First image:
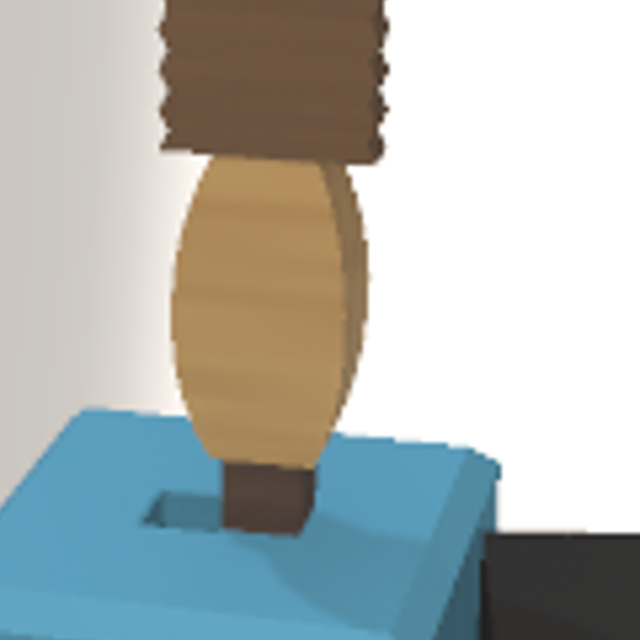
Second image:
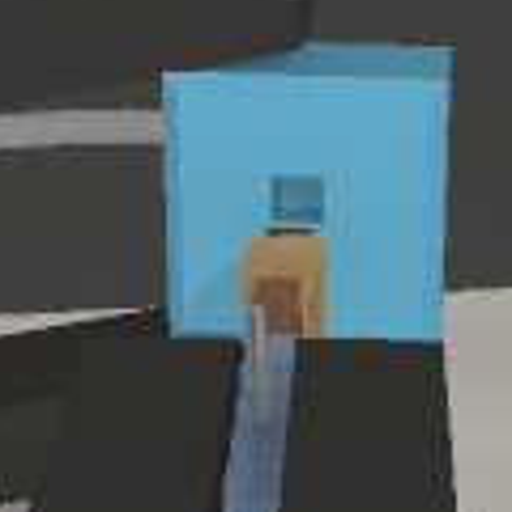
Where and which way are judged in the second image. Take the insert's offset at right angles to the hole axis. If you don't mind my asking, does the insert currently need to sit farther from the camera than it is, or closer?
closer

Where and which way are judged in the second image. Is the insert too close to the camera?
No.

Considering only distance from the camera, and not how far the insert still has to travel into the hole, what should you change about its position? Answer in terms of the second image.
Move it closer to the camera

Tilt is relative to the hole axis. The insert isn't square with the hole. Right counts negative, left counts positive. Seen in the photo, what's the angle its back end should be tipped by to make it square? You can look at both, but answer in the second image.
3°
